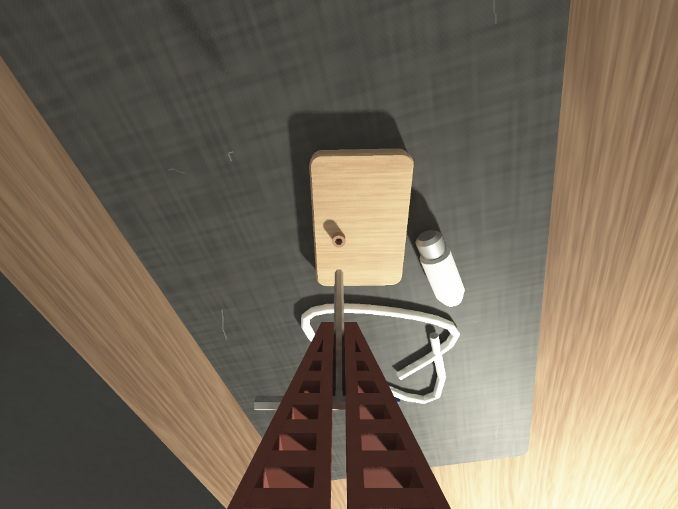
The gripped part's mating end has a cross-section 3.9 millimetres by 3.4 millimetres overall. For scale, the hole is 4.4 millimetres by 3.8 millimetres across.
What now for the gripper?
It's lined up and straight, so guide it straight in.
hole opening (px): [338, 241]
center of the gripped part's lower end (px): [338, 272]
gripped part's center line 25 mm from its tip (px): [338, 307]
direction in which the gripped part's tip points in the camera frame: [0.00, -0.50, 0.87]
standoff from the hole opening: 30.6 mm
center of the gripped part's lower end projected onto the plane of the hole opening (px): [338, 241]
